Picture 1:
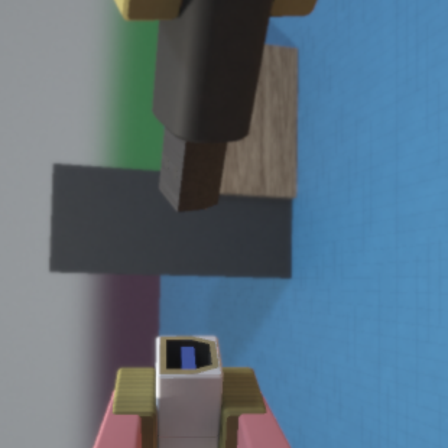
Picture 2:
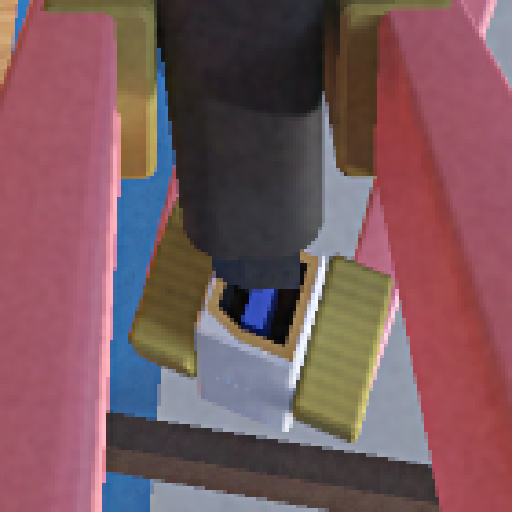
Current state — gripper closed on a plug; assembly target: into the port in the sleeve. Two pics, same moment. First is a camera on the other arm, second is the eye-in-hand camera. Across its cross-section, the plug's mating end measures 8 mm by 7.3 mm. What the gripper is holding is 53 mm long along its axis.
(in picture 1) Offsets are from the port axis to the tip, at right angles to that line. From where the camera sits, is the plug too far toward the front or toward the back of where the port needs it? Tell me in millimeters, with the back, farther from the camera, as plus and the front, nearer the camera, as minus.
+4.7 mm
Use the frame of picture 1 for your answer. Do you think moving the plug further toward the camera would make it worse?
No
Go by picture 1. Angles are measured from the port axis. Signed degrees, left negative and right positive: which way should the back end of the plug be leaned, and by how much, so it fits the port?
-5°
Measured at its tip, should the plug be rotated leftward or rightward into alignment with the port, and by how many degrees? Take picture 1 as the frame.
Rightward, 5°
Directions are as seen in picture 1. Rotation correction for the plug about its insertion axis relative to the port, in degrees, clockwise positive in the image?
+21
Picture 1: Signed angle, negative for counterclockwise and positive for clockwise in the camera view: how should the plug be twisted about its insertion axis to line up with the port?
21°
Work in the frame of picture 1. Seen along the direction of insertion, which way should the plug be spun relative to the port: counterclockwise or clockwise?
It should be spun clockwise.
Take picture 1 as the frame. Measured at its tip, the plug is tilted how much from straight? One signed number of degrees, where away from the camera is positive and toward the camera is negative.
+6°
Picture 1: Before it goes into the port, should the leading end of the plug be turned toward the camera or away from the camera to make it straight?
toward
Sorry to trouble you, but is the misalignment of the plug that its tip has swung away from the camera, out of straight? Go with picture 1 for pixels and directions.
Yes
